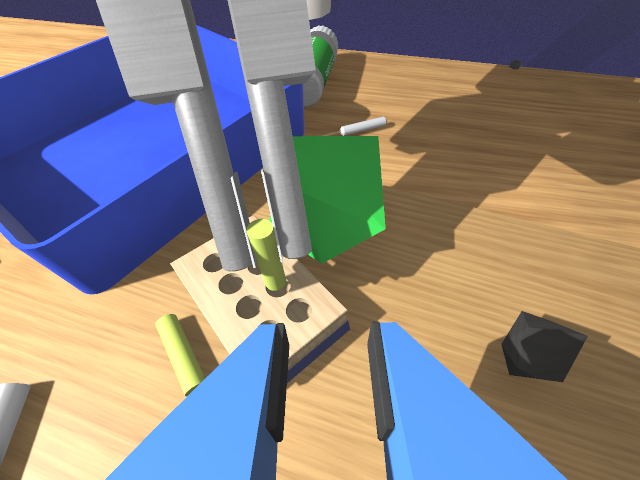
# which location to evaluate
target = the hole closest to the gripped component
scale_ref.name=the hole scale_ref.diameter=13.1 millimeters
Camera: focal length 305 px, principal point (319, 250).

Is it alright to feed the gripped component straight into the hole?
Yes. It's lined up and straight, so slide it straight in.
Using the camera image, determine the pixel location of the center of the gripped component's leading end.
(275, 281)
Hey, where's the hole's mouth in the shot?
(278, 286)
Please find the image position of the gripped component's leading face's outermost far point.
(273, 273)
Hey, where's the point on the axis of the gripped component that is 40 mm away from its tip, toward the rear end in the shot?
(260, 229)
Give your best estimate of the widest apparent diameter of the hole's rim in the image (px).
25 px
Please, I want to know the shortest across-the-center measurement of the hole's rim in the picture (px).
21 px
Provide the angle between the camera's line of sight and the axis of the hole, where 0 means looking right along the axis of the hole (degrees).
32°
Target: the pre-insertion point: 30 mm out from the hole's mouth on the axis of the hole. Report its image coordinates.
(268, 252)
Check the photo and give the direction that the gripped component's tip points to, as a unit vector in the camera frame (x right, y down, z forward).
[0.04, 0.60, 0.80]
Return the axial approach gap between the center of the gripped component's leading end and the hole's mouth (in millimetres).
6.3 mm
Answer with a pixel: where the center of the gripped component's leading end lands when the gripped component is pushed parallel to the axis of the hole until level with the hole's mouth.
(277, 287)
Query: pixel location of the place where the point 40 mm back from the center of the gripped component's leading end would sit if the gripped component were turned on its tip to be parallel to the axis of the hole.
(260, 229)
